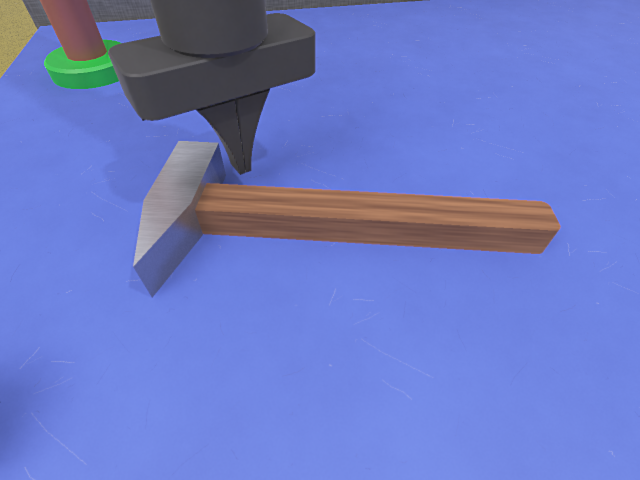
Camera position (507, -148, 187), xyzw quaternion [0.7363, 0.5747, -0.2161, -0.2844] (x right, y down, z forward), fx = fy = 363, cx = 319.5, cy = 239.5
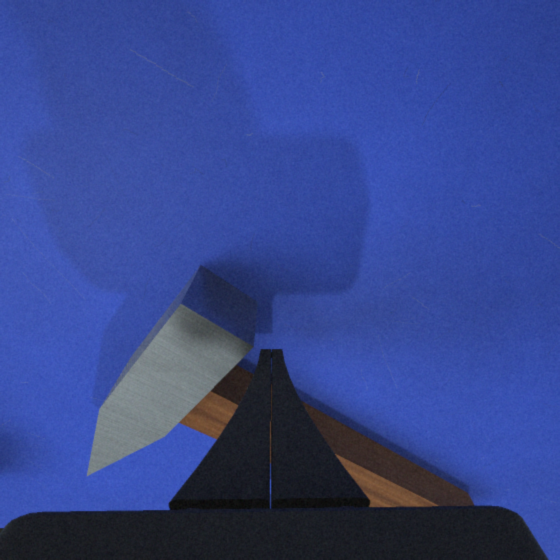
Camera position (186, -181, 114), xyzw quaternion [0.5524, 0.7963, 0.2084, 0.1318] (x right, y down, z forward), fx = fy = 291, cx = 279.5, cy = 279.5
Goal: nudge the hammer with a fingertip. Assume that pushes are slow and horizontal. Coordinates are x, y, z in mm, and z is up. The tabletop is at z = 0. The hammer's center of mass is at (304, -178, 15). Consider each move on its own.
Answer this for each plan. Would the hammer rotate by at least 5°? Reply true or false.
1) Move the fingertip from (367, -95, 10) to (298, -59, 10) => true
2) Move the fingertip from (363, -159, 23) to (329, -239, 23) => true
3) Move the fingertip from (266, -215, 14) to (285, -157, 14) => true
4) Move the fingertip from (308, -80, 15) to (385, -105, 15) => true
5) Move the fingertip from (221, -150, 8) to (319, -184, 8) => false
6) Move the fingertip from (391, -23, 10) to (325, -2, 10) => true
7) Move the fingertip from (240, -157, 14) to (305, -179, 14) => false
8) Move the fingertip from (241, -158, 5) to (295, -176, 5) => false
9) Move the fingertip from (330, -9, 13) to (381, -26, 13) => true
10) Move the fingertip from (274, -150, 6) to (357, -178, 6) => true
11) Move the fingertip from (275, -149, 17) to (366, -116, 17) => true
